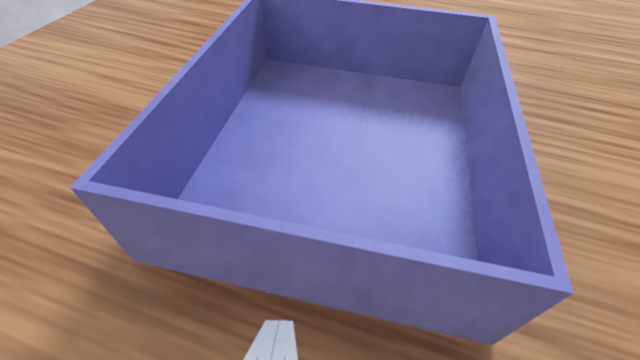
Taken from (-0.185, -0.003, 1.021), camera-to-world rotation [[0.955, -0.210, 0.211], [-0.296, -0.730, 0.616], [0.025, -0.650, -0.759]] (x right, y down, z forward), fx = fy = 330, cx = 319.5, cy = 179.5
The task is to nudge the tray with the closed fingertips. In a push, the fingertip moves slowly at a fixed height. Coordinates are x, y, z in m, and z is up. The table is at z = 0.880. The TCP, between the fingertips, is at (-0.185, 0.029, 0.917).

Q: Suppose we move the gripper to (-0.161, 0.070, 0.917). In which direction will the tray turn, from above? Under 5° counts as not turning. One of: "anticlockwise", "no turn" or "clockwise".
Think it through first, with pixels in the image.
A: The push goes from (279, 328) to (316, 203).
In the image, it goes mostly up.
The center of mass is at (341, 131). Projected to the push's height, it's at (344, 103).
The push's line passes through the center of mass.
Pushing up, through the center of mass, slides it with almost no turn.
Answer: no turn

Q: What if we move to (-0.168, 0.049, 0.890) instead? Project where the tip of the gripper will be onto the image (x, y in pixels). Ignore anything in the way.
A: (314, 285)

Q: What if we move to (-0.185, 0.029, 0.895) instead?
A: (283, 347)

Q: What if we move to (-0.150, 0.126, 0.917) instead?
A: (305, 111)
